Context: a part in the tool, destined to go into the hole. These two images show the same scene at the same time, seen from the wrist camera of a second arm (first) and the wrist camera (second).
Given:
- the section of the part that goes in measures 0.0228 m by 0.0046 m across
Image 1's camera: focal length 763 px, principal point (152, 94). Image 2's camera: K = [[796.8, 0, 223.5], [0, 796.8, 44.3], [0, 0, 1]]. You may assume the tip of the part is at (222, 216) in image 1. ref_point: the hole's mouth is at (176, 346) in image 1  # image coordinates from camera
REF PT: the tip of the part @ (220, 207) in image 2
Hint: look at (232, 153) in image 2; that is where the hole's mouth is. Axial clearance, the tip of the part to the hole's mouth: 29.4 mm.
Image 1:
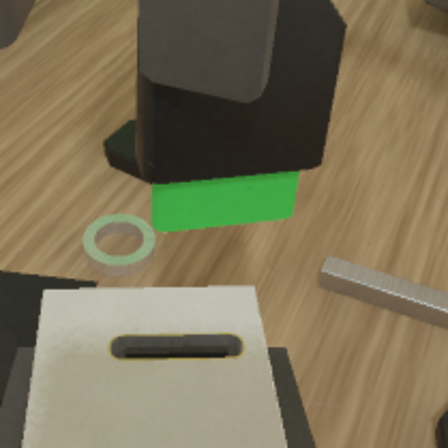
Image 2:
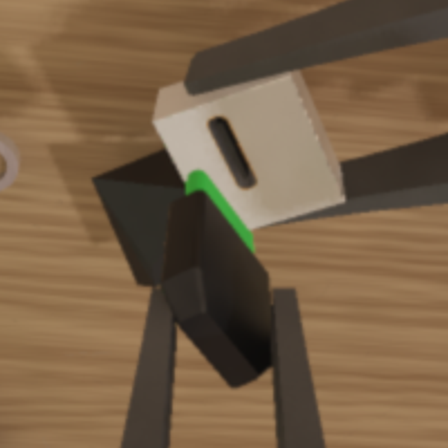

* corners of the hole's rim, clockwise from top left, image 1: (111, 336), (240, 334), (244, 357), (110, 359)
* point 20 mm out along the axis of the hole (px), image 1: (179, 259)
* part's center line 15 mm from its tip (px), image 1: (230, 138)
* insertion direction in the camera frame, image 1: [0.00, 0.87, 0.49]
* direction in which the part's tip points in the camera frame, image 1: [-0.03, 0.85, 0.53]
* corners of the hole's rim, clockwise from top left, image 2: (205, 120), (224, 114), (259, 185), (240, 190)
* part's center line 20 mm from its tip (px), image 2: (220, 270)
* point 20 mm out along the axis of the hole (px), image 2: (229, 203)
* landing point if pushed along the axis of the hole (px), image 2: (225, 132)
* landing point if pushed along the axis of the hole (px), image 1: (214, 349)

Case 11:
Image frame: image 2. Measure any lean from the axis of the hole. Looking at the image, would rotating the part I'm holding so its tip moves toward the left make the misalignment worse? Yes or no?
Yes

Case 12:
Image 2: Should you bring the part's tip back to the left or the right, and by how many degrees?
The right, 2°

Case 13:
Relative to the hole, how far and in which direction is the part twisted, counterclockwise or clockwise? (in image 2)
It's twisted 9° counterclockwise.

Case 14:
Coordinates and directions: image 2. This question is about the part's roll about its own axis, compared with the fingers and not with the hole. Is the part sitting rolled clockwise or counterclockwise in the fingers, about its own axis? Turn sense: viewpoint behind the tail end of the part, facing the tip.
counterclockwise

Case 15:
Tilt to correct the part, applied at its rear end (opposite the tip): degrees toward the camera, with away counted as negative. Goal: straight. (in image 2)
-2°

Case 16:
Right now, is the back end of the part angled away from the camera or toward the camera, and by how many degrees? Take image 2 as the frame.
Toward the camera, 2 degrees

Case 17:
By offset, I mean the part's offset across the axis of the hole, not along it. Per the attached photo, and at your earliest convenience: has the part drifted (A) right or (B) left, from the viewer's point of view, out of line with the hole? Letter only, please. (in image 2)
B

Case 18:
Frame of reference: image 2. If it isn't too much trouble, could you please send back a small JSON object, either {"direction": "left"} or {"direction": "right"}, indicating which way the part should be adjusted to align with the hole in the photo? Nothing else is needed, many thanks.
{"direction": "right"}

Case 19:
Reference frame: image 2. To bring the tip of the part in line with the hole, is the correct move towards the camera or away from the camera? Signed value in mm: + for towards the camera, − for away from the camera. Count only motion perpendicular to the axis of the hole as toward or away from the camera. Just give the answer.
-6

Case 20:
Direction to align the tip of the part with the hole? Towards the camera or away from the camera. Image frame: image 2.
away
